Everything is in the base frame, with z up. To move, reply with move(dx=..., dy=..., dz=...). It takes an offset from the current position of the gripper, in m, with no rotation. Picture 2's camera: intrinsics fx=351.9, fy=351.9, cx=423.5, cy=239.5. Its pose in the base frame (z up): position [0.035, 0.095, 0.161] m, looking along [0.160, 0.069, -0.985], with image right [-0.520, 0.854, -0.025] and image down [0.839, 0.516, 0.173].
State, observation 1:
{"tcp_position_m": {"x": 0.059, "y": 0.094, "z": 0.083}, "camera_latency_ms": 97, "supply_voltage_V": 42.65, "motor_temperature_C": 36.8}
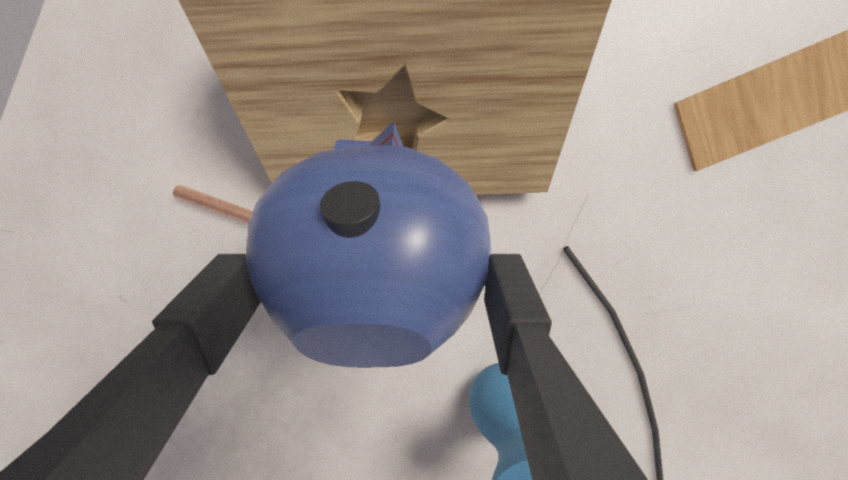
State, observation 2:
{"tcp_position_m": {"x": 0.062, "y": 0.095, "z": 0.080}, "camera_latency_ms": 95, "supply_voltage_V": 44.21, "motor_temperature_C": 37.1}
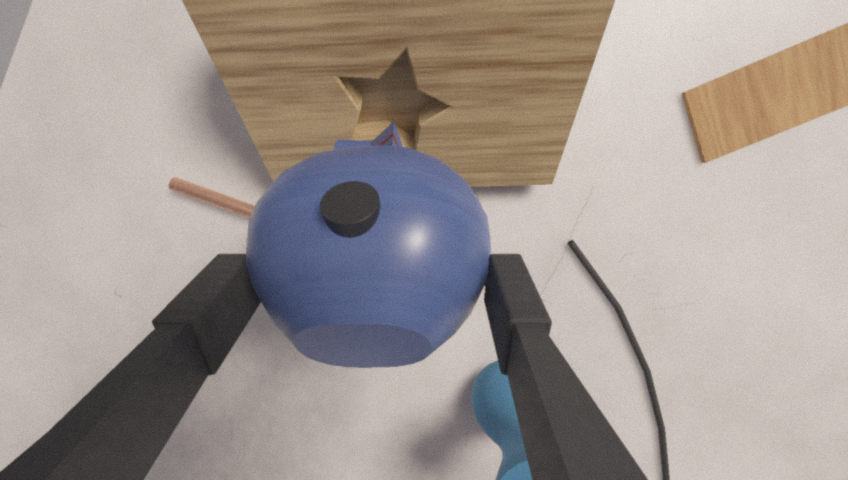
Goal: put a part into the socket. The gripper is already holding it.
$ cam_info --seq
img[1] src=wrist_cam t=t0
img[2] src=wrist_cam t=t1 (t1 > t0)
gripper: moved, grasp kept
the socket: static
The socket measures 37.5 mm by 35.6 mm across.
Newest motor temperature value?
37.1 C

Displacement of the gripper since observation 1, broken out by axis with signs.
{"x": 0.003, "y": 0.001, "z": -0.003}

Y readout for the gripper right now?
0.095
